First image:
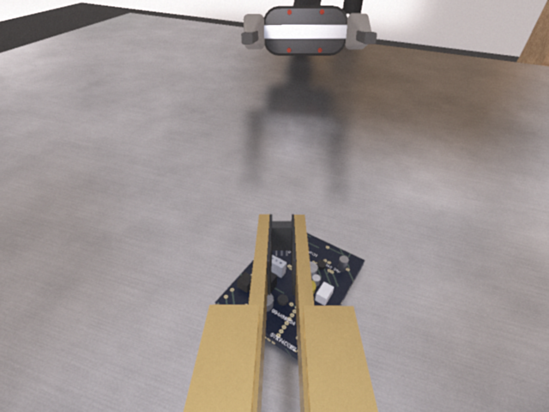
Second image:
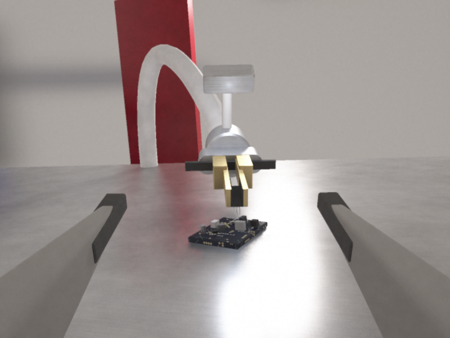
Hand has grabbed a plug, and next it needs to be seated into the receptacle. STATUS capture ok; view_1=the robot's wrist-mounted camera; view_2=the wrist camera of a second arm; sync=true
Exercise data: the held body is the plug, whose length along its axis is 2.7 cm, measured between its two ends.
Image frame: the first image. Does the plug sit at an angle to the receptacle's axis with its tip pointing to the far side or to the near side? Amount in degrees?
12 deg to the far side
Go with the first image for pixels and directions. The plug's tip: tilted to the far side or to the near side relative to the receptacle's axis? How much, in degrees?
12 deg to the far side
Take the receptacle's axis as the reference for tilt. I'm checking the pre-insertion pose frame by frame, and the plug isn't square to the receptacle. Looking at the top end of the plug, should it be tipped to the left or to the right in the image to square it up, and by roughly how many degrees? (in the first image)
To the right, about 2°
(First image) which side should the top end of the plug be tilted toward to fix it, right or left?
right
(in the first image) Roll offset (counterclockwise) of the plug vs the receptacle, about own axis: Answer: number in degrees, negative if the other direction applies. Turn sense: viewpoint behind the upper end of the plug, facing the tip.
32
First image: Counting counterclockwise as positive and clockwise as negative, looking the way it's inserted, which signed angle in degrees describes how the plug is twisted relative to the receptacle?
32°
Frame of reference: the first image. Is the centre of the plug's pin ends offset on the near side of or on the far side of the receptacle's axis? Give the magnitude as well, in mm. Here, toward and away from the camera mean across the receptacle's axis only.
1.3 mm to the near side
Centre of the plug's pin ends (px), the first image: (281, 255)
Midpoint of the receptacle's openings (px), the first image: (276, 260)
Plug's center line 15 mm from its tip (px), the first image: (281, 239)
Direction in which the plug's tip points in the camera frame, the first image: [0.01, 0.61, 0.79]
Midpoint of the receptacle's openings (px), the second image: (240, 221)
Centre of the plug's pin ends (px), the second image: (237, 214)
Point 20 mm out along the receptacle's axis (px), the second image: (238, 200)
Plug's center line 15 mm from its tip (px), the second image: (236, 198)
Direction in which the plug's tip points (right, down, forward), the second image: [0.02, 1.00, -0.05]
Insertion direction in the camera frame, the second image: [0.06, 0.99, 0.15]
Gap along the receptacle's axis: 5.9 mm
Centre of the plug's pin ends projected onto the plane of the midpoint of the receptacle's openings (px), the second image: (237, 220)
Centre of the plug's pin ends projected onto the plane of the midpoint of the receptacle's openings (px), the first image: (281, 262)
